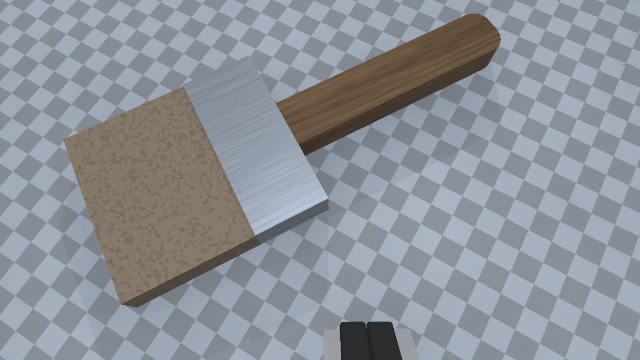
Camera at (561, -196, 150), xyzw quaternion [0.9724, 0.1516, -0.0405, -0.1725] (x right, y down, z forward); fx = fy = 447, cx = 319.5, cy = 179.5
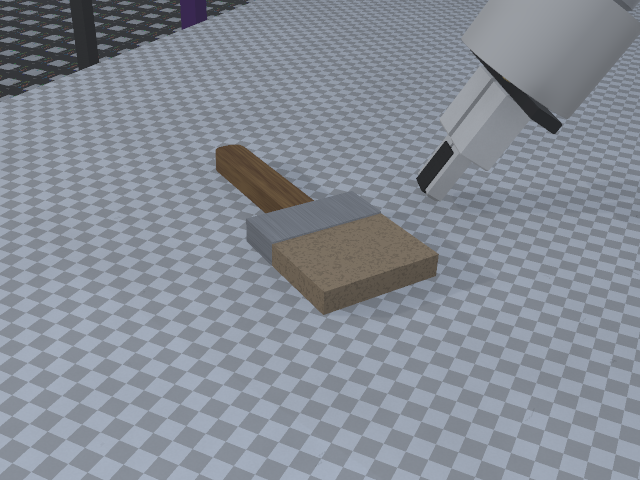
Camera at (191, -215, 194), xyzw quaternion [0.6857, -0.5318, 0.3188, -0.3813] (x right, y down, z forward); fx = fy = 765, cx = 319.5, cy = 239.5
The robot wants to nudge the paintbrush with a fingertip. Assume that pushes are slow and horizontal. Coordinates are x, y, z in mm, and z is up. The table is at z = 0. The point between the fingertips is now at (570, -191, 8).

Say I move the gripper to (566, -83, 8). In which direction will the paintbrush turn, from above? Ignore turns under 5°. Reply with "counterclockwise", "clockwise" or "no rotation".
counterclockwise
